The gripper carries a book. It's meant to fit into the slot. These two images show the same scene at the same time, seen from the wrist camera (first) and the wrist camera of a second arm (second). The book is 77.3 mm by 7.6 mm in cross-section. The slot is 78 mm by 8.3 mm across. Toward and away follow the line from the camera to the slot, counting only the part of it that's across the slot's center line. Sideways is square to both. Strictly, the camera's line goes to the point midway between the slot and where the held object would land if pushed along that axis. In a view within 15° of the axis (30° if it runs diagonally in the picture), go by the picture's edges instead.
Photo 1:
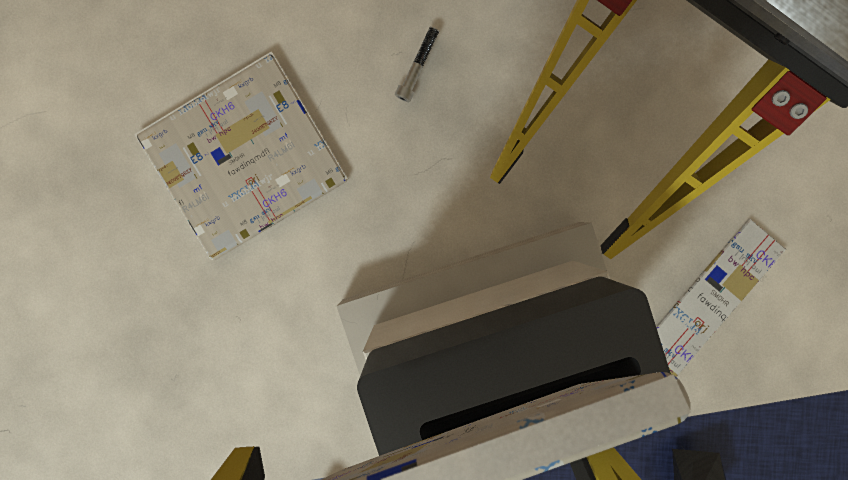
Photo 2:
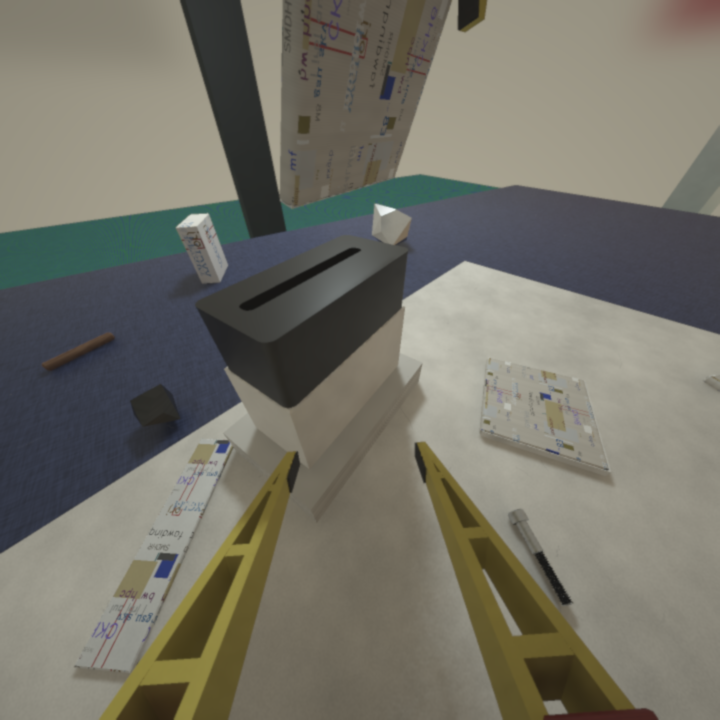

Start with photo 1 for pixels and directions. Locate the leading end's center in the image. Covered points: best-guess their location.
(465, 439)
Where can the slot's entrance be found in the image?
(530, 401)
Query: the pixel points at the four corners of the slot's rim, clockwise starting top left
(418, 424), (634, 354), (641, 377), (426, 447)
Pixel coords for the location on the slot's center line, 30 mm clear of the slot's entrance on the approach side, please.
(549, 435)
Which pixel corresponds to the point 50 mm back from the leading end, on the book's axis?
(453, 457)
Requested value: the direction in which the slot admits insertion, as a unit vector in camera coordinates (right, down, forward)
[0.00, -0.04, 1.00]
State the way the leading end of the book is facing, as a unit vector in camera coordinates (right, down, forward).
[0.12, 0.26, 0.96]
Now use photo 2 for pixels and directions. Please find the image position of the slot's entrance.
(310, 273)
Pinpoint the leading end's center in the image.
(348, 187)
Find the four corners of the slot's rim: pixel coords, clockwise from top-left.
(236, 305), (351, 246), (363, 249), (249, 312)
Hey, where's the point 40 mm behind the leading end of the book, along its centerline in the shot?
(376, 48)
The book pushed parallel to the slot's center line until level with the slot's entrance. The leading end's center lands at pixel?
(351, 260)
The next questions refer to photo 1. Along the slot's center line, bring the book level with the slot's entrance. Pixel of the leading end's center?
(458, 403)
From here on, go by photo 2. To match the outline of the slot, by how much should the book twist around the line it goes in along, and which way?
Clockwise, 2°.
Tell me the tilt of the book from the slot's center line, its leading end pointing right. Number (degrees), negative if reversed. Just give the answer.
-15
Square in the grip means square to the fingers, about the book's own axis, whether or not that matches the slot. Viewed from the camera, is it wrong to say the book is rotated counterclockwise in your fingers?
No
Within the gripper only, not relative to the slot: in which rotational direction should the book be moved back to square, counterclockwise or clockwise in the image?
Clockwise
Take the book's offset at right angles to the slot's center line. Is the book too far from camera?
Yes
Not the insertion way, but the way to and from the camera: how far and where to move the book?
12.6 mm closer to the camera
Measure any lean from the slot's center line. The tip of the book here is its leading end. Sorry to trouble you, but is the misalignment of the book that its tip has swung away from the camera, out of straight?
Yes
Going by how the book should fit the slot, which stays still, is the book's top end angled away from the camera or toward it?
The top end is angled 12 degrees toward the camera.
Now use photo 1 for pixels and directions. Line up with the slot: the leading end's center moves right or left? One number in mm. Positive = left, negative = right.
-23.0
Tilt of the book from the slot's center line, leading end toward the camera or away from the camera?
away
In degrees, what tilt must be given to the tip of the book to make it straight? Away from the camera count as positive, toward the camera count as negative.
-19°
